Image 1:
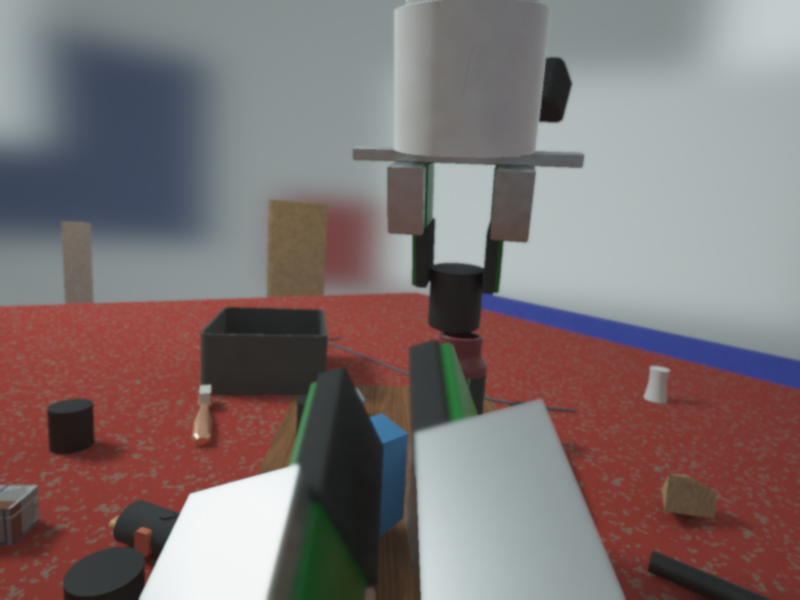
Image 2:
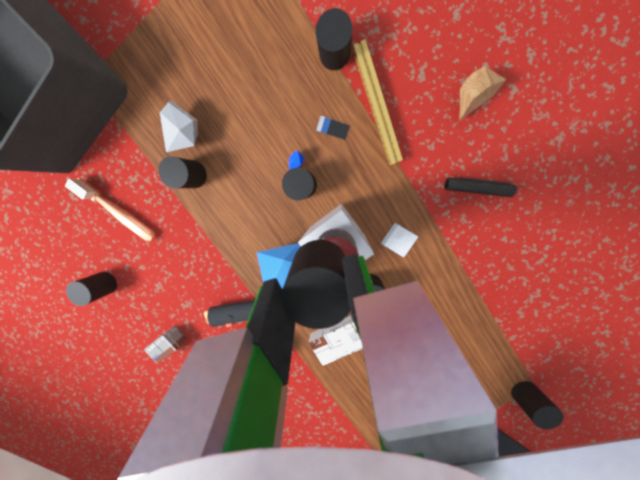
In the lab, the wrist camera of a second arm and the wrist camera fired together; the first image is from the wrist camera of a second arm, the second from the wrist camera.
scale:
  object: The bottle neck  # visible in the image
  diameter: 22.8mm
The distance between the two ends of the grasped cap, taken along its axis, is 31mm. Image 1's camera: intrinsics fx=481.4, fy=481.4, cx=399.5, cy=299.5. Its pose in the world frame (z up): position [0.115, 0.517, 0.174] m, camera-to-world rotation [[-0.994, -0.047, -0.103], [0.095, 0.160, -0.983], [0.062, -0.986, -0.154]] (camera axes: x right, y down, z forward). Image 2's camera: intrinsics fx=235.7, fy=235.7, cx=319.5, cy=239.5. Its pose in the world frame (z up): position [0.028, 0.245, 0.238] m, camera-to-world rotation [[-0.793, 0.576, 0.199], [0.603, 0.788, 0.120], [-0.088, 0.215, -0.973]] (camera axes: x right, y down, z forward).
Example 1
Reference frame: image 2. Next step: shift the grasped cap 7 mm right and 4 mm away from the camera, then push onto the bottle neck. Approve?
Not yet. Swing the grasped cap's tail end 4° left and 7° toward the camera, pivoting on its leading end. Then make that move, and guide it straight on.
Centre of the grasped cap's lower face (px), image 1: [453, 324]
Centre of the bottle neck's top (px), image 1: [461, 334]
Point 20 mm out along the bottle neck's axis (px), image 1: [464, 296]
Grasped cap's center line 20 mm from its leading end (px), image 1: [456, 288]
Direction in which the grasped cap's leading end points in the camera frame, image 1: [-0.03, 0.96, 0.28]
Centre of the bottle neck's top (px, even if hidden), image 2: [333, 271]
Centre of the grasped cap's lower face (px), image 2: [320, 264]
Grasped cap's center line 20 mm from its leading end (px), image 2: [318, 285]
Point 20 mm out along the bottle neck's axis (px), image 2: [332, 287]
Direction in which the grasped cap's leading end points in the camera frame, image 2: [0.04, -0.34, 0.94]
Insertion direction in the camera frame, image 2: [0.09, -0.22, 0.97]
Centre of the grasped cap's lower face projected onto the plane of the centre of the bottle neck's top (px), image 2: [320, 262]
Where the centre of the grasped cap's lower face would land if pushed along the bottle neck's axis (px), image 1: [453, 331]
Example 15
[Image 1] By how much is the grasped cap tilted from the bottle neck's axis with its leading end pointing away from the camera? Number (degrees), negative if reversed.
8
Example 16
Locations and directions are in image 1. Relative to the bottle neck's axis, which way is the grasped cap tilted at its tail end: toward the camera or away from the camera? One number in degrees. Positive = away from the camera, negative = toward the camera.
-8
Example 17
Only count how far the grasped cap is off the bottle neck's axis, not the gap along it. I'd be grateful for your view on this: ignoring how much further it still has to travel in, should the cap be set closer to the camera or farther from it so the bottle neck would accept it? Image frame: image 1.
closer
